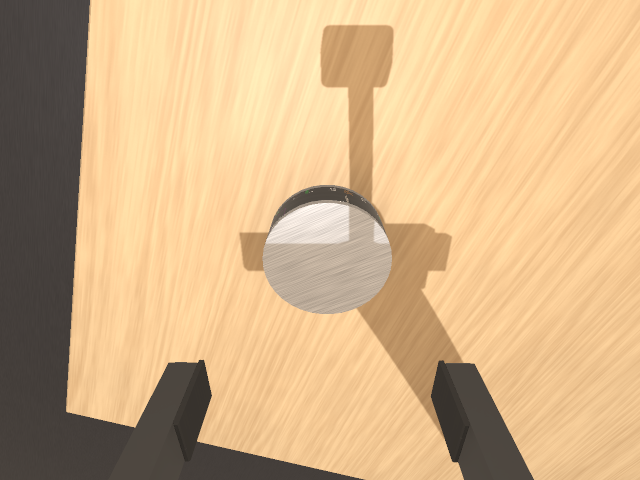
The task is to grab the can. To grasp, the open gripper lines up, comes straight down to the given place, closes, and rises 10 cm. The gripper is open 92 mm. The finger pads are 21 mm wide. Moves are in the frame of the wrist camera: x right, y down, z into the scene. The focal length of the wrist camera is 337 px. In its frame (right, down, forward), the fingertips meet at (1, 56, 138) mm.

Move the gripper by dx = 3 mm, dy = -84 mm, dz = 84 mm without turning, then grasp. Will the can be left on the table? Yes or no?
Yes

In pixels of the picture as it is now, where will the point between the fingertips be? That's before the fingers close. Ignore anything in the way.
(325, 198)

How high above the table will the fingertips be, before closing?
16 mm

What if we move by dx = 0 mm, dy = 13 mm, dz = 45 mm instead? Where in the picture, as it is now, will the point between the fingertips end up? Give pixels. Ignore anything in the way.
(320, 368)

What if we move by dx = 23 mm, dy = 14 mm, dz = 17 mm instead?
(370, 392)
